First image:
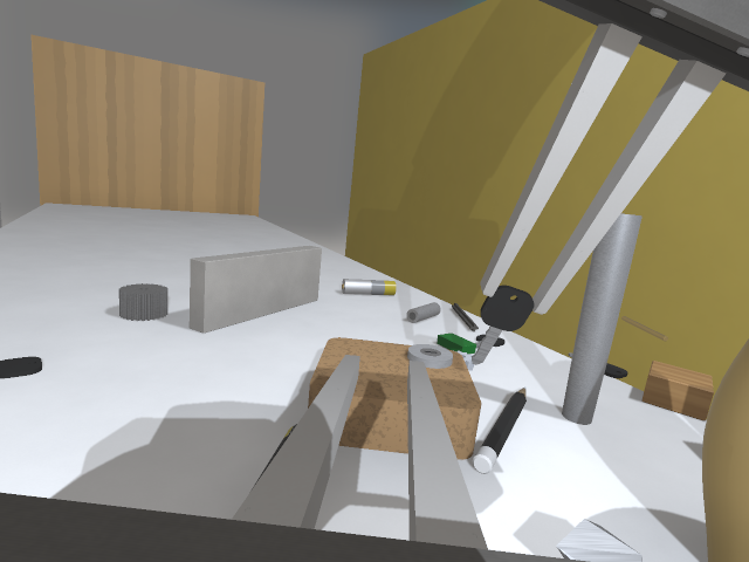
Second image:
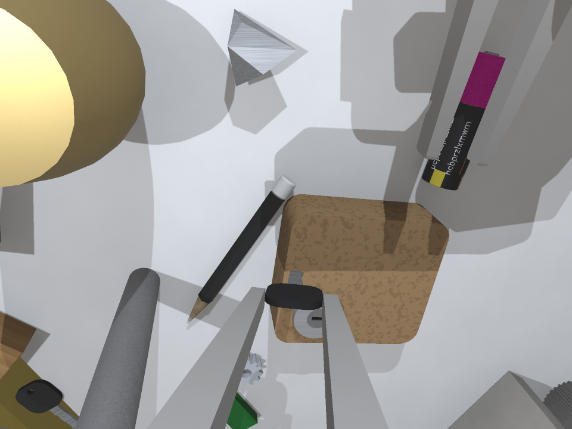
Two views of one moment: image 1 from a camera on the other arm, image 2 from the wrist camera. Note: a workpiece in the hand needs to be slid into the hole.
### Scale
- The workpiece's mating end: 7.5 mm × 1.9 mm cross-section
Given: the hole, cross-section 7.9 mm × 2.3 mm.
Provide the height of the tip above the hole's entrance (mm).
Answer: 10 mm
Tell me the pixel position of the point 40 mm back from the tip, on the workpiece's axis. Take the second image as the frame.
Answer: (294, 297)
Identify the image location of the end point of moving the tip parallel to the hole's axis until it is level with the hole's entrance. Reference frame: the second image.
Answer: (294, 261)
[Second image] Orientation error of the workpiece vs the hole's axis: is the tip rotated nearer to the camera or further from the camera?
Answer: Further
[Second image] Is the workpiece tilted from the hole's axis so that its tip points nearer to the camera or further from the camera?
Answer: Further
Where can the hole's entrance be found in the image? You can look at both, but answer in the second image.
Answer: (318, 318)
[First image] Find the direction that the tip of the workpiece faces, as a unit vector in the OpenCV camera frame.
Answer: [-0.33, 0.82, 0.47]
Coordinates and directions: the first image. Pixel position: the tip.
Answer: (474, 363)
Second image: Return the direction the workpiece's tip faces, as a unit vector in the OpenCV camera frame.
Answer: [0.07, -0.13, 0.99]
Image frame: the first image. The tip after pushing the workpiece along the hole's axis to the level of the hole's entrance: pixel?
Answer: (471, 380)
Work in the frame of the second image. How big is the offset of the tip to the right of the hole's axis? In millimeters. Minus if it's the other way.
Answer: -3
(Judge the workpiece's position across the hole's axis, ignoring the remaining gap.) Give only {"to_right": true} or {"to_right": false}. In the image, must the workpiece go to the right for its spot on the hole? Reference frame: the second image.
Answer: {"to_right": true}
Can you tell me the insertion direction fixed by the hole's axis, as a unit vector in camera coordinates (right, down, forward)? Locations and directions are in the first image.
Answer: [-0.10, 0.97, 0.21]
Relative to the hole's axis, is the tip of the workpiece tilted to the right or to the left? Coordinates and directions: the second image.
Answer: Right
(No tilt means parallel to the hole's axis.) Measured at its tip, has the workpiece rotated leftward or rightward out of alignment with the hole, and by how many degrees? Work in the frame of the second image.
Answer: Rightward, 6.4°
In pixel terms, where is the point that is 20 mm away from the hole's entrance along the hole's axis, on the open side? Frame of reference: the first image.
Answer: (434, 322)
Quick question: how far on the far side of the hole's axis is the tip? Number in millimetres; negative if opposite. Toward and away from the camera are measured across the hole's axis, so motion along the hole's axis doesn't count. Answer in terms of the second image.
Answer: -41
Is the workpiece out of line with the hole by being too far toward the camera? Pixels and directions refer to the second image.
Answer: Yes
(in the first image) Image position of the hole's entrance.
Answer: (430, 352)
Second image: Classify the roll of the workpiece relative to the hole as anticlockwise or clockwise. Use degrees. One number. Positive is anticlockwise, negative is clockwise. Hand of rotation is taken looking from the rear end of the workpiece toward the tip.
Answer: 3.1
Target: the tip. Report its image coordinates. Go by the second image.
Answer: (297, 272)
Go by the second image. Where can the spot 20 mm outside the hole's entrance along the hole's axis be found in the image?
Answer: (326, 342)
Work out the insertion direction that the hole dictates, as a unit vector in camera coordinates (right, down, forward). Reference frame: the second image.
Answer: [-0.15, -0.42, 0.89]
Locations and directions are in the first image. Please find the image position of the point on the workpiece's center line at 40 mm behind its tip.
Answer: (508, 305)
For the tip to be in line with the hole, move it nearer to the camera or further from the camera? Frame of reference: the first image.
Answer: Further
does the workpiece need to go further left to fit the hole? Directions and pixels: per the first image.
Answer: yes
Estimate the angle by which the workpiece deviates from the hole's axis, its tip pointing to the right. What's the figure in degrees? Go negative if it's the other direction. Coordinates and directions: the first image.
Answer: -17.1
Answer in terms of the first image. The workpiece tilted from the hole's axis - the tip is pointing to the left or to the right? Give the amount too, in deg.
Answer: Left, 17.1°
